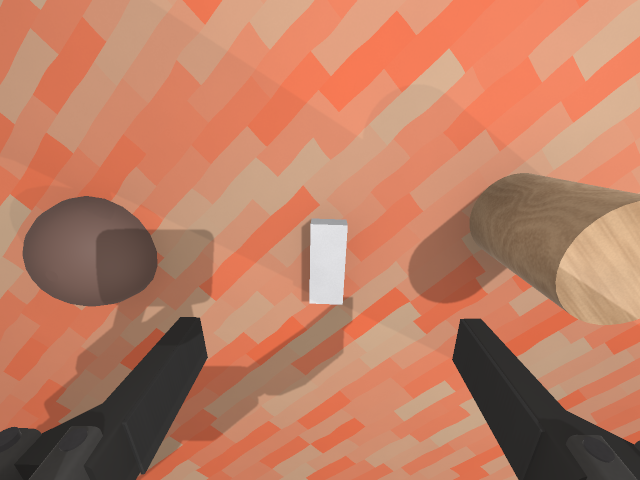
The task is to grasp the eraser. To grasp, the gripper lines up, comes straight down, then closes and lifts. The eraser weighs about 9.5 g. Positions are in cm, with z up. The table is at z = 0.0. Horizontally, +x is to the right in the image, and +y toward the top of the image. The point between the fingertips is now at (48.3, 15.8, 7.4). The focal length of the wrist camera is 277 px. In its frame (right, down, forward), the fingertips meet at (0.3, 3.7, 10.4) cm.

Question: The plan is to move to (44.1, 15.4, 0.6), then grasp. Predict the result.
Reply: A finger hits the eraser on the way in.

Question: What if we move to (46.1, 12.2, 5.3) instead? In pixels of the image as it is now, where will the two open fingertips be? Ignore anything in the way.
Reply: (188, 366) and (378, 368)

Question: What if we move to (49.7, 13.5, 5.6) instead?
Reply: (257, 351) and (461, 353)

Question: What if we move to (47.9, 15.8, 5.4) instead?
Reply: (212, 307) and (426, 308)

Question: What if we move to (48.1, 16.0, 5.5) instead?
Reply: (216, 303) and (433, 304)
